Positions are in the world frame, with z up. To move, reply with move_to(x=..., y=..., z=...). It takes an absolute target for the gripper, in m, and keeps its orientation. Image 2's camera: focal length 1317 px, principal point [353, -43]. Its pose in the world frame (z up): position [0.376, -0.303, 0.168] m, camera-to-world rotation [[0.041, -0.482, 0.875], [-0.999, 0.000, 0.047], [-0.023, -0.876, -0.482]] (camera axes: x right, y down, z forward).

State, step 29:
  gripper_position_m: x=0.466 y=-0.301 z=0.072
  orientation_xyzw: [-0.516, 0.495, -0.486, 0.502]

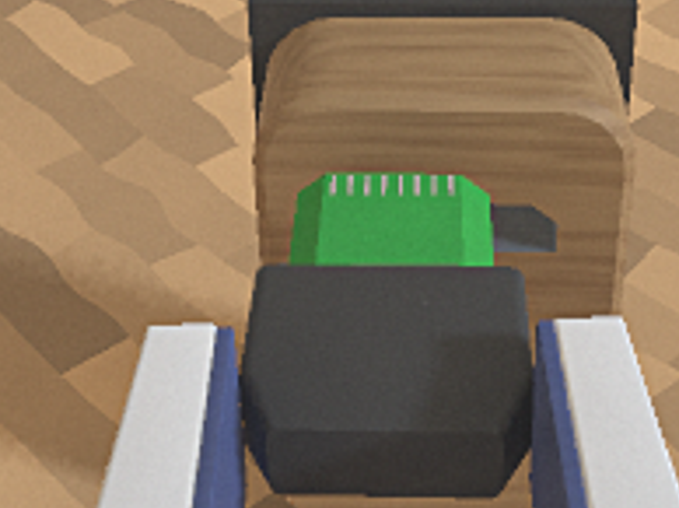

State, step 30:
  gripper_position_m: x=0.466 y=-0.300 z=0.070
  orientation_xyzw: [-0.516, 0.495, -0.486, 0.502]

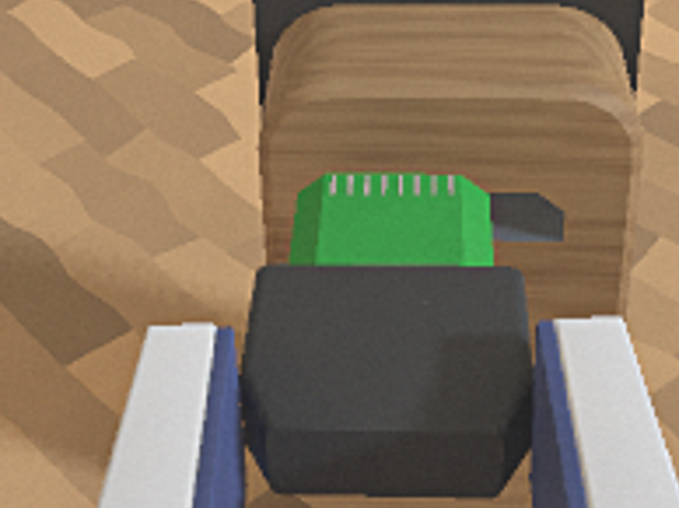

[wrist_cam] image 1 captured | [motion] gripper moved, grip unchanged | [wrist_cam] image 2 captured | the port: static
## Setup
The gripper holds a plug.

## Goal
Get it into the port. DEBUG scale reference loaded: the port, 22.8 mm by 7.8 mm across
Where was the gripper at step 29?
x=0.466 y=-0.301 z=0.072
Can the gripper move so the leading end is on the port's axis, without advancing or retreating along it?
move_to(x=0.466, y=-0.310, z=0.061)
